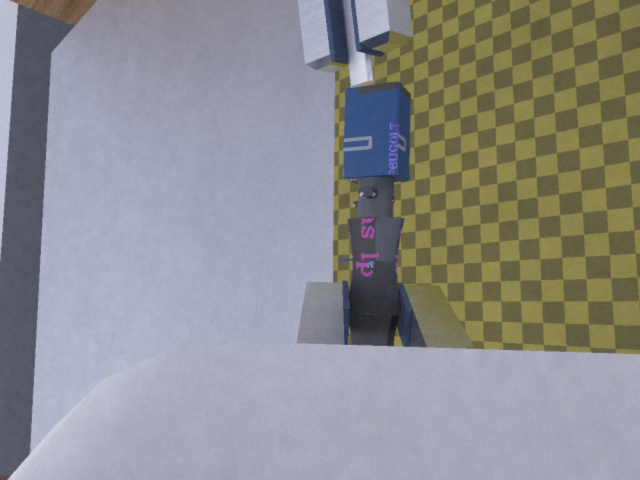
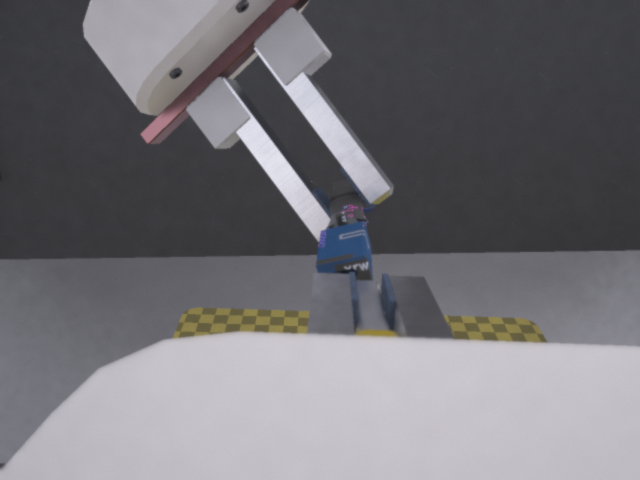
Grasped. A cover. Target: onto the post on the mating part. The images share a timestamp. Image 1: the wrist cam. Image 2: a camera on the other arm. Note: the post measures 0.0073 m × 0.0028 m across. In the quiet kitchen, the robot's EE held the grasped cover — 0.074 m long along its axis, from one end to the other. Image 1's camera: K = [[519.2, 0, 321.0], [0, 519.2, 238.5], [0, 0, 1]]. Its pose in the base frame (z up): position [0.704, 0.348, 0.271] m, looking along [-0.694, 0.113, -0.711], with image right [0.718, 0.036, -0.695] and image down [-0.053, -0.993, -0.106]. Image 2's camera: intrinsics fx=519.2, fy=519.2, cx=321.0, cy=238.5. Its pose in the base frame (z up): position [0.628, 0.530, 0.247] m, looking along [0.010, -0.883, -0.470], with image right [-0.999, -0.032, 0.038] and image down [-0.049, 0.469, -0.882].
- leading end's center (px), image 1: (378, 91)
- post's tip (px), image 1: (362, 84)
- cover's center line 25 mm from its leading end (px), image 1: (376, 185)
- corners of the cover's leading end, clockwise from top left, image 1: (344, 88), (399, 80), (411, 93), (359, 100)
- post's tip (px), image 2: (365, 285)
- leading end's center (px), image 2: (344, 274)
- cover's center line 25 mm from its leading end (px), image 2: (346, 237)
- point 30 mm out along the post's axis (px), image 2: (360, 254)
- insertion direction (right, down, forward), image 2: [-0.02, 0.26, -0.96]
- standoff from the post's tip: 3.6 mm
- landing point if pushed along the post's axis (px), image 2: (344, 278)
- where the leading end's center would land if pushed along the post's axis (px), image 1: (376, 77)

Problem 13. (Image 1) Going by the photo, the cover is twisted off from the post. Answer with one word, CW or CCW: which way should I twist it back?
CCW

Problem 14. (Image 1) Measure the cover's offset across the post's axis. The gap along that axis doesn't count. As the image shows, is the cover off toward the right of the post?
Yes

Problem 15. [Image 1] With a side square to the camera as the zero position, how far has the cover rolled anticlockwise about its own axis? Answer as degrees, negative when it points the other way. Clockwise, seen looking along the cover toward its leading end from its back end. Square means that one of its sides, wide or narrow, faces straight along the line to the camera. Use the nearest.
21

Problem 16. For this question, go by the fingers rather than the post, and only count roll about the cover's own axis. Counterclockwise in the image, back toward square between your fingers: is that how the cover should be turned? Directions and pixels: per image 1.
No

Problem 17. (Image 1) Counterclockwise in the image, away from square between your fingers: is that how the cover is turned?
Yes

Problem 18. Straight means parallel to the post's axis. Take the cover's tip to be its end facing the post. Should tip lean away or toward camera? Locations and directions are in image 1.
toward

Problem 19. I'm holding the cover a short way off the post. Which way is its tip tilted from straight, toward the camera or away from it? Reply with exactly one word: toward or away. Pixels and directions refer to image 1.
away

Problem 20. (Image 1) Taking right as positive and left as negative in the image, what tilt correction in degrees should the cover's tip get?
-8°

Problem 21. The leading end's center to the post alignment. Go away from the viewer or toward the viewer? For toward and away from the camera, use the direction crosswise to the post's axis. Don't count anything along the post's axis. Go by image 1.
away

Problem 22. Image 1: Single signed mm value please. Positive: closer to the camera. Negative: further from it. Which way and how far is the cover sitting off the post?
4.9
